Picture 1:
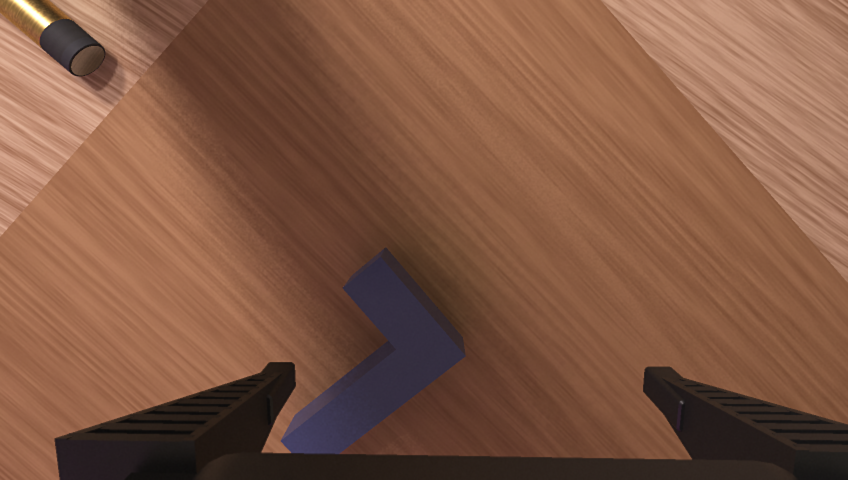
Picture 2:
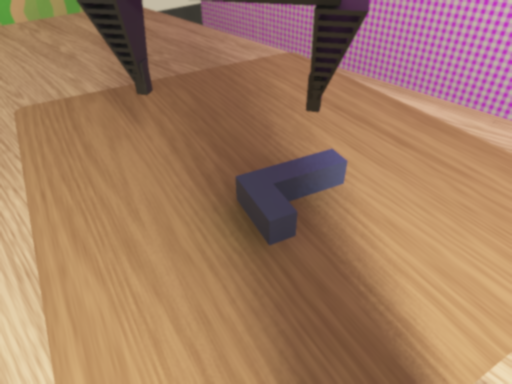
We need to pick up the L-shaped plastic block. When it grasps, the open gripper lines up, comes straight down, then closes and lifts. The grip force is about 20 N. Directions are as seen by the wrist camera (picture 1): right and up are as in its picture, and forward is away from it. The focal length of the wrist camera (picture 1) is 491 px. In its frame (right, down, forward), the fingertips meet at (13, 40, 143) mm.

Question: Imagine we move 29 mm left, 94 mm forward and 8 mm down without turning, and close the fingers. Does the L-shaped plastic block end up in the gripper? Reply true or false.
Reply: true

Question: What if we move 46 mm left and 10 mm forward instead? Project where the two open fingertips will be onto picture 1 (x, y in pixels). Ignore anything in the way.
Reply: (158, 366) and (480, 370)

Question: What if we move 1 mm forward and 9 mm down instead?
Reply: (296, 406) and (641, 410)

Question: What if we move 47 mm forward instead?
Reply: (327, 341) and (588, 344)

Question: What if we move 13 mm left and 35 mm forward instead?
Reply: (285, 348) and (563, 351)

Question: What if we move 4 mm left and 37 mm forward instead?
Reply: (310, 347) and (585, 350)

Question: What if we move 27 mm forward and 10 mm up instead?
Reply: (315, 325) and (608, 328)

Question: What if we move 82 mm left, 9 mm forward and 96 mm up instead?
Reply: (39, 60) and (362, 60)
